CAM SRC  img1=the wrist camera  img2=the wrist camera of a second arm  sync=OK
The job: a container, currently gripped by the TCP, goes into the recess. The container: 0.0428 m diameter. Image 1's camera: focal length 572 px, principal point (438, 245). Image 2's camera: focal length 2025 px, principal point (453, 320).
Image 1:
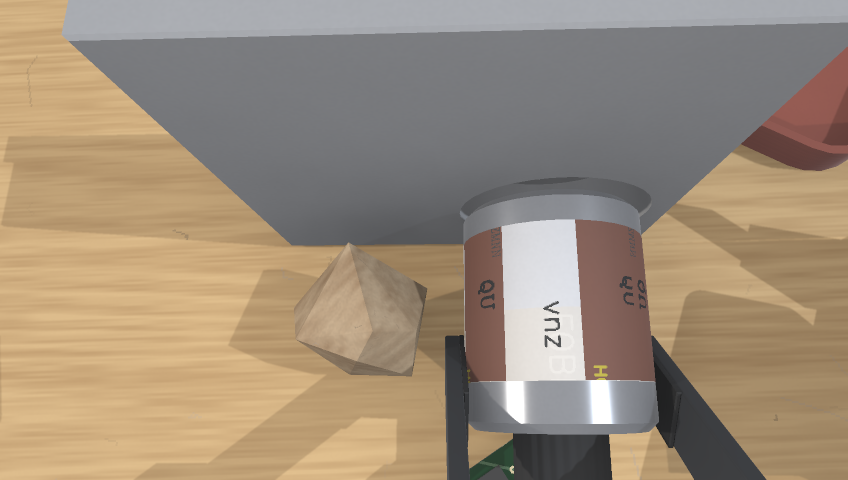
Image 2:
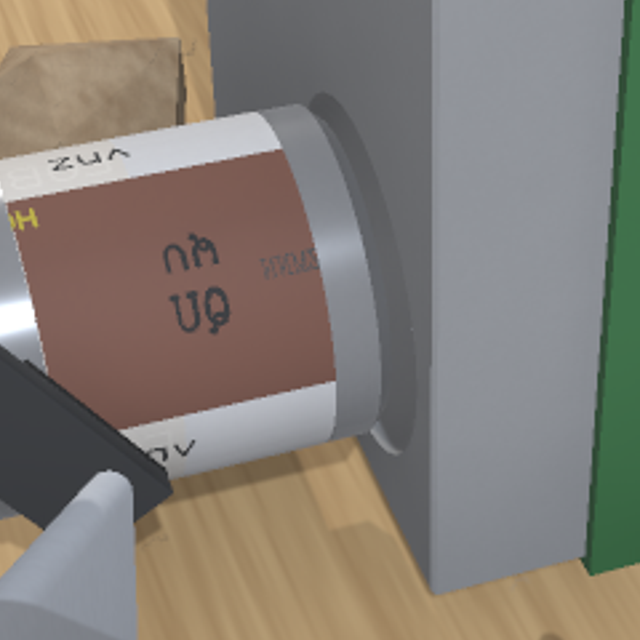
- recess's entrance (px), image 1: (553, 212)
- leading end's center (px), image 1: (548, 216)
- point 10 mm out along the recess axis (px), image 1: (555, 250)
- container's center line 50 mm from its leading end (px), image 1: (559, 425)
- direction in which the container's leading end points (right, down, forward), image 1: [0.00, -0.97, 0.26]
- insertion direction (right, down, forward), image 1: [0.00, -0.97, 0.26]
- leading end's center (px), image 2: (342, 266)
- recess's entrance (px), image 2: (355, 274)
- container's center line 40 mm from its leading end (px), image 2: (30, 333)
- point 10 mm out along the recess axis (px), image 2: (280, 290)
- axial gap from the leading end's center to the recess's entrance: 1.3 mm
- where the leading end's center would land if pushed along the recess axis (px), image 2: (352, 264)
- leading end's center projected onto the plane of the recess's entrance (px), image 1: (548, 211)
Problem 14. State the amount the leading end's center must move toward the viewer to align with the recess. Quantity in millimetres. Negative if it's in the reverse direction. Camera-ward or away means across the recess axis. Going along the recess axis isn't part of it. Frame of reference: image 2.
+0.6
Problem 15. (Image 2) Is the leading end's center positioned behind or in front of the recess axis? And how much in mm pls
behind, 0.6 mm
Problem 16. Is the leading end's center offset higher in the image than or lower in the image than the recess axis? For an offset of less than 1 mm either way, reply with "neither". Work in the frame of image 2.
higher
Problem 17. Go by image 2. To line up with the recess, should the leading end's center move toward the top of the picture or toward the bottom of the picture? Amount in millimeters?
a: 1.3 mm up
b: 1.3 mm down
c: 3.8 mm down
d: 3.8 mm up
b
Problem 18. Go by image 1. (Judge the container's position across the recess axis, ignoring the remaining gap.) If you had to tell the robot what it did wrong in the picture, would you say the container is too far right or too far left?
I'd say it's too far left.
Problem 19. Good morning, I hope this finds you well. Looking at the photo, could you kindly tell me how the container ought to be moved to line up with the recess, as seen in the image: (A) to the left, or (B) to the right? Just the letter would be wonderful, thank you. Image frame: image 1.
B
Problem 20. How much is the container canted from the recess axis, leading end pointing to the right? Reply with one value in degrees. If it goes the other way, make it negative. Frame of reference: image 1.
0
